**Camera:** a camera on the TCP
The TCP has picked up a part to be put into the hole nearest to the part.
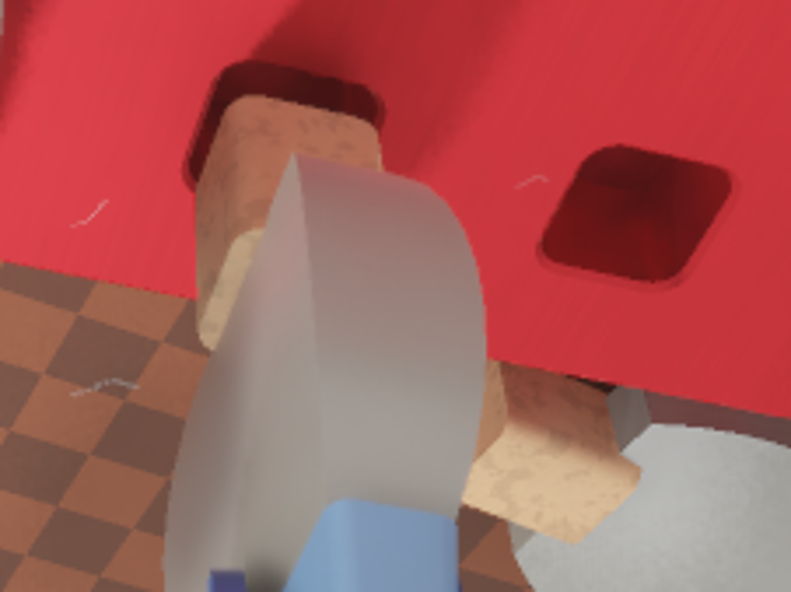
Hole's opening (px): (282, 143)
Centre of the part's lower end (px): (284, 165)
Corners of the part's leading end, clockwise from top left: (234, 90), (381, 122), (331, 235), (191, 206)
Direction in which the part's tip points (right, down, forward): [-0.02, -0.70, 0.72]
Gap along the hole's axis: 3.3 mm
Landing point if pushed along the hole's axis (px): (282, 142)
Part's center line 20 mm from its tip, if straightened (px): (297, 320)
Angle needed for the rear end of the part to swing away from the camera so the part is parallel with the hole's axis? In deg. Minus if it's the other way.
-0.1
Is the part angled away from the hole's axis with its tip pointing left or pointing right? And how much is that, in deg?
0.2 degrees left
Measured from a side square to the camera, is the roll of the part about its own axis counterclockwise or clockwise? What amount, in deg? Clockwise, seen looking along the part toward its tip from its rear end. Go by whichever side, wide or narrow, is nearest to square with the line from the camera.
22.1 degrees clockwise
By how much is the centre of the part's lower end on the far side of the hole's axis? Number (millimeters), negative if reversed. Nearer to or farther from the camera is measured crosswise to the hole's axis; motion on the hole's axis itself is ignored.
-0.1
